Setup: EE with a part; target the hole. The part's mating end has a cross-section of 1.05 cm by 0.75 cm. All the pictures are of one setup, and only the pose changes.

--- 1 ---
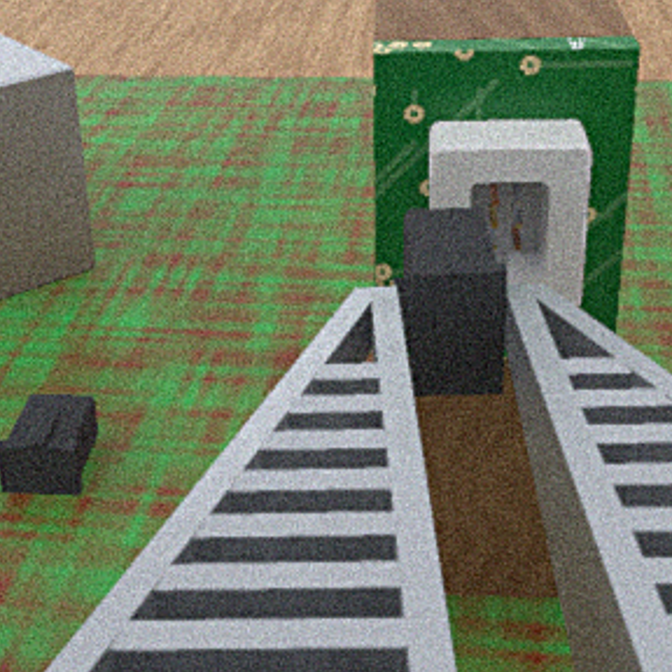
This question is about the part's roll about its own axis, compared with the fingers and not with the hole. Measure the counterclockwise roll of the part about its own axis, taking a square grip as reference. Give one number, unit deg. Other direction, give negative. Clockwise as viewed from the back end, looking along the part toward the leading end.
0
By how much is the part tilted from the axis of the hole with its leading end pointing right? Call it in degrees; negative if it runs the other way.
-3
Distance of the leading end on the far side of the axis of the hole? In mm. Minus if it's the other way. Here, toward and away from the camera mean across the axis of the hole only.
-2.7
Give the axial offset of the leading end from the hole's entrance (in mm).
9.7

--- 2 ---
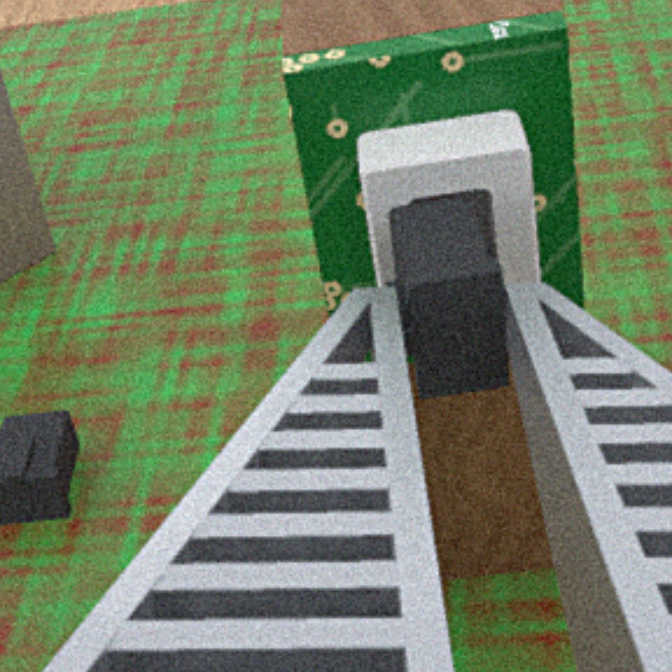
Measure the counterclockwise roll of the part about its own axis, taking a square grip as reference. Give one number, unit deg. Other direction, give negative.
+5
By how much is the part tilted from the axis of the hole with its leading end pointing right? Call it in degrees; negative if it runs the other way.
-4
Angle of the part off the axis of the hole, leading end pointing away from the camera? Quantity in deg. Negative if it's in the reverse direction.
+2
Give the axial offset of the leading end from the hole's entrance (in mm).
0.6

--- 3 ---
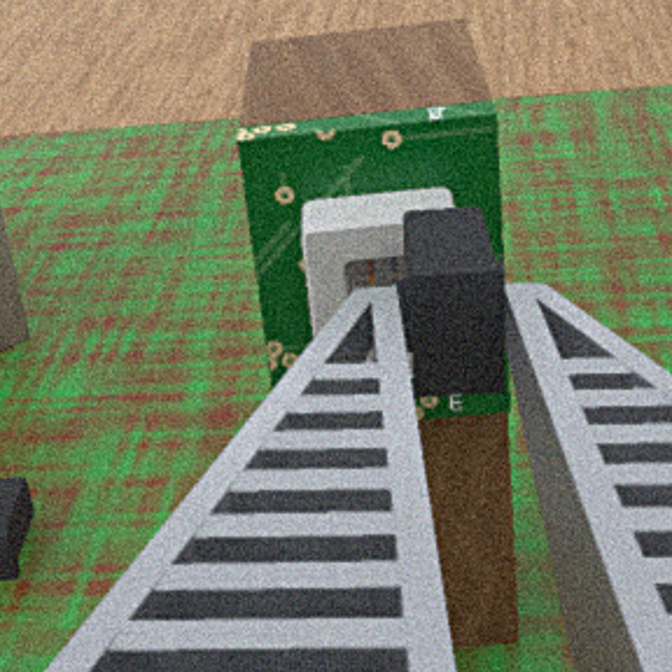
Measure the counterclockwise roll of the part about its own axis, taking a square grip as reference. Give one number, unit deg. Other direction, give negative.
+2
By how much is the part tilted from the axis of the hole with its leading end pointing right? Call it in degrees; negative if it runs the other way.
0
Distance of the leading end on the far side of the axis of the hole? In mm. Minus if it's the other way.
-7.8
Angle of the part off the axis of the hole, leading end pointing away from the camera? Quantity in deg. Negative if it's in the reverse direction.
0
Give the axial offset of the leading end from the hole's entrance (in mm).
6.7

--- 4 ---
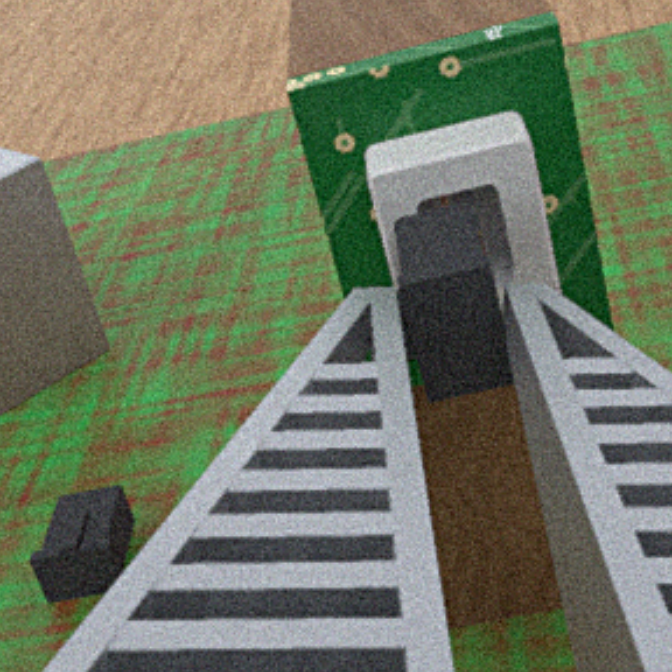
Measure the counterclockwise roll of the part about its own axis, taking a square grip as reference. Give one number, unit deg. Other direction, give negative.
+13
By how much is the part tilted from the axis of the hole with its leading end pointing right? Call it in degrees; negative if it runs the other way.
0
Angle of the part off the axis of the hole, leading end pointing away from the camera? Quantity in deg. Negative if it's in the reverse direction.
0
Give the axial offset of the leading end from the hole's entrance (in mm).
2.0

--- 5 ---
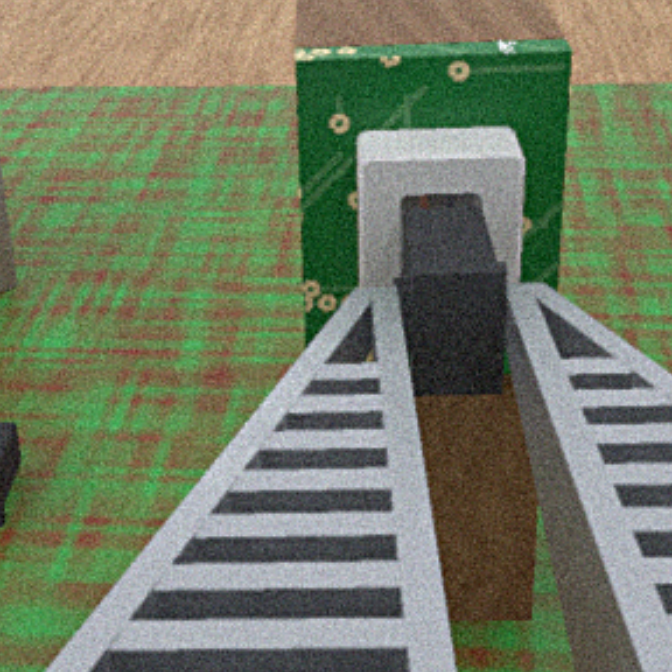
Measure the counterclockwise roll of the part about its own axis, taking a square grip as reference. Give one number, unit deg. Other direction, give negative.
0
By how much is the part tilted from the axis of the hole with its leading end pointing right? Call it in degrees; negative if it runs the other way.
0
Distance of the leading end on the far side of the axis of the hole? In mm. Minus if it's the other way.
0.0
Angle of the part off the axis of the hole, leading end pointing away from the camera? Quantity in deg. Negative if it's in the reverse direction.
0
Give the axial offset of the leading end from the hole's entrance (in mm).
2.7

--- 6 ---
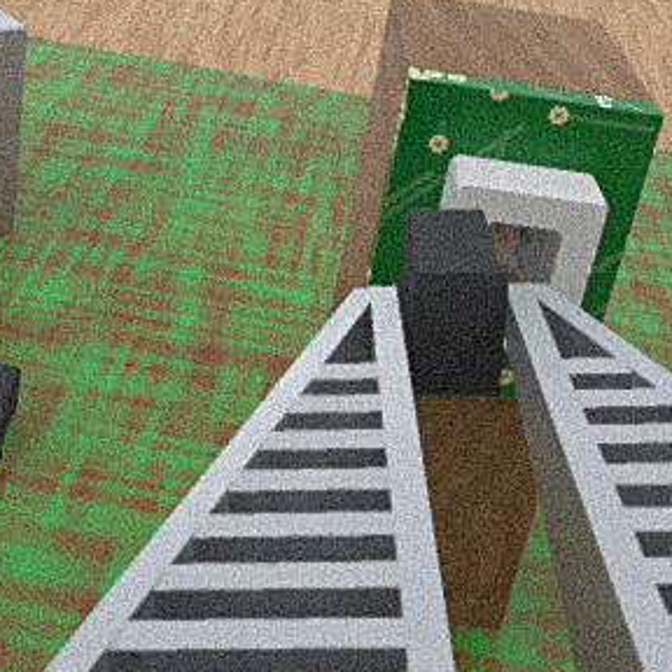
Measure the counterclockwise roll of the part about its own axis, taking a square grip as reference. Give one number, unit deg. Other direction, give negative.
-2
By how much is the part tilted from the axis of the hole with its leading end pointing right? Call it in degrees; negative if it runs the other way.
0
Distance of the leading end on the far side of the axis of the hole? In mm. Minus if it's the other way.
-8.8
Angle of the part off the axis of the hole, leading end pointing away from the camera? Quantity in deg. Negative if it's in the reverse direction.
0
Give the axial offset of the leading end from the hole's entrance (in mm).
10.1

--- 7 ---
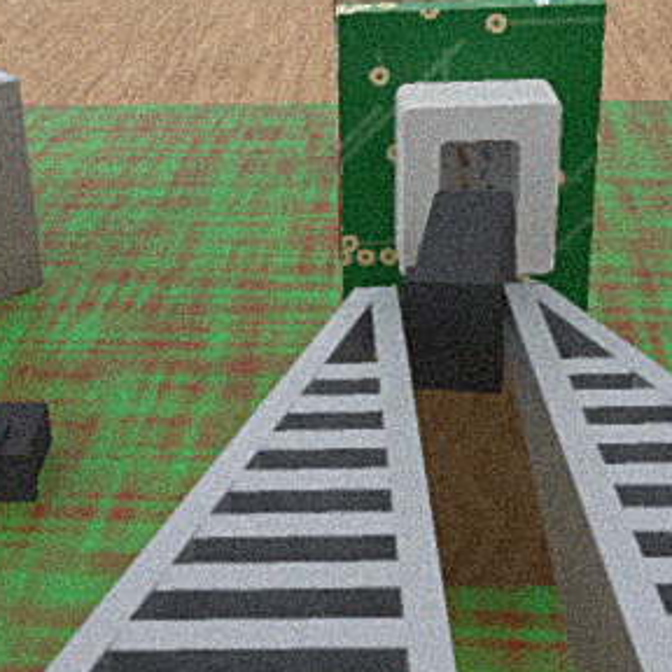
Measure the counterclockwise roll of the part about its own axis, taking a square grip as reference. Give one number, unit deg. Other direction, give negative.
+5
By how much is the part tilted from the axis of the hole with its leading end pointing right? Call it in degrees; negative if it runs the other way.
+16
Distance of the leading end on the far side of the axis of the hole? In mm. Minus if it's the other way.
+0.8
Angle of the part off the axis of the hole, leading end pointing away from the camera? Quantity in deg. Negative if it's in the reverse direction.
-8
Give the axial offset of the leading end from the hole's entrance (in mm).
8.5

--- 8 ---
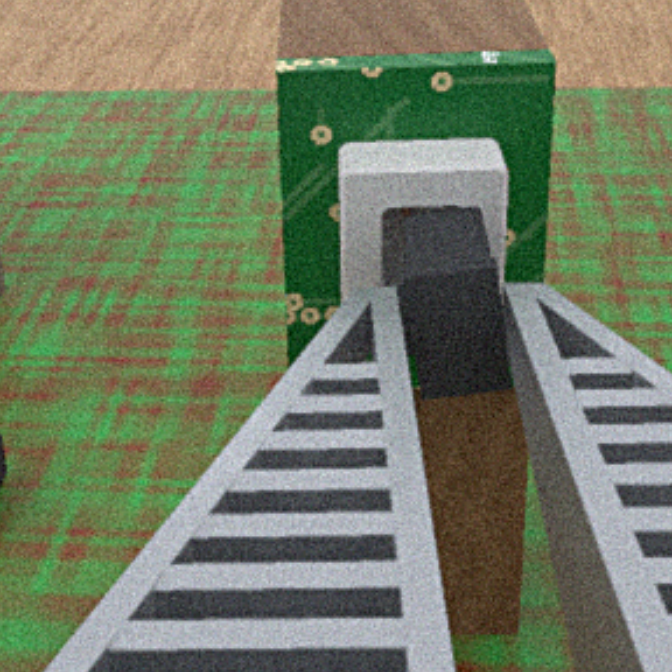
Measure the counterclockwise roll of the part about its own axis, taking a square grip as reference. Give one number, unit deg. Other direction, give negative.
+8
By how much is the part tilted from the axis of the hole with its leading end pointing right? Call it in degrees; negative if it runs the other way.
+2
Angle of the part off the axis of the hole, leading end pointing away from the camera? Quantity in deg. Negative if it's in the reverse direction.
+1
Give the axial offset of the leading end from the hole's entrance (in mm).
0.6
